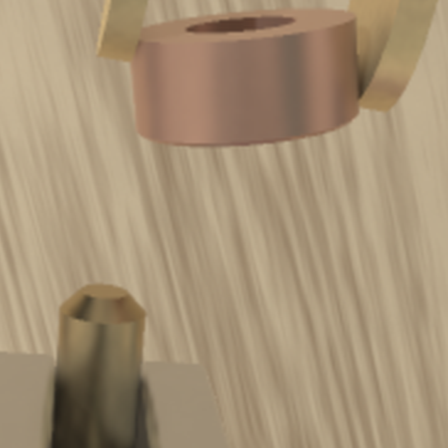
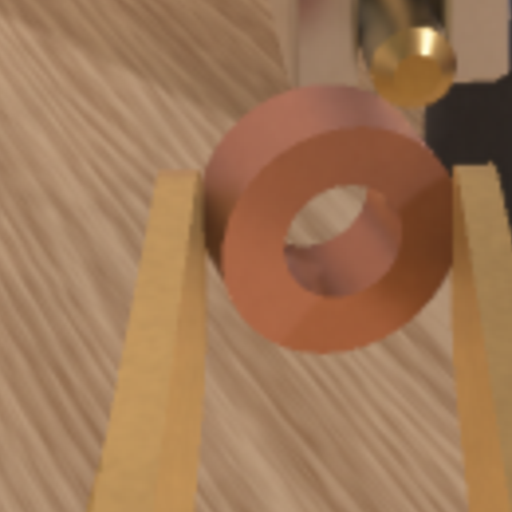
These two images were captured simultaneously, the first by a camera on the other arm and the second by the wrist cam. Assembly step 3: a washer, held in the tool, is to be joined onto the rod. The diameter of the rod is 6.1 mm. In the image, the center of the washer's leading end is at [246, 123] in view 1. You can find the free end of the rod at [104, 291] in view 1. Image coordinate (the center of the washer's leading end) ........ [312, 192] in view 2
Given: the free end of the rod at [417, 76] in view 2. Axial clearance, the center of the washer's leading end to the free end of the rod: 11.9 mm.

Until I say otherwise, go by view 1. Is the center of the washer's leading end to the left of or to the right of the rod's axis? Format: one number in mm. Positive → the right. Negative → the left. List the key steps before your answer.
Leading end at [246, 123], rod at [104, 291]
Gap along the axis ≈ 11.9 mm
Pushed straight on, it lands at [229, 290]
Its miss has a component of 124.8 px to the right
Scale that way ≈ 14.3 px/mm
Offset = 124.8 / 14.3 = 8.7 mm
=> 8.7
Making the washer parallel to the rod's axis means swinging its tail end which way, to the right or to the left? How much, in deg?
9° right
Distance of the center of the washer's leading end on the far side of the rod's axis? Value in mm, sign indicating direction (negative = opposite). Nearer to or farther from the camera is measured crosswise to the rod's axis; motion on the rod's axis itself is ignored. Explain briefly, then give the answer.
View 1: leading end at [246, 123], rod at [104, 291]
View 2: leading end at [312, 192], rod at [417, 76]
Let g be the gap along the axis, d the offset away from view 1's camera, and s the offset to the right in view 1
s ≈ 8.7 mm
In view 1 it looks 12.0 mm out along the axis: 0.95 g + 0.3 d - 0.01 s = 12.0
In view 2 it looks 4.0 mm out along the axis: 0.45 g + 0.8 d - 0.39 s = 4.0
Solving: g = 11.9 mm, d = 2.5 mm
=> 2.5
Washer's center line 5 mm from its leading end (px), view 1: [241, 49]
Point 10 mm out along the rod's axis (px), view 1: [114, 149]
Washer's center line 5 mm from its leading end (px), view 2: [335, 229]
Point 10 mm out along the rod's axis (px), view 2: [445, 140]
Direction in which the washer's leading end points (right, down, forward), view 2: [-0.30, -0.27, 0.91]
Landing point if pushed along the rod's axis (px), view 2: [289, 111]
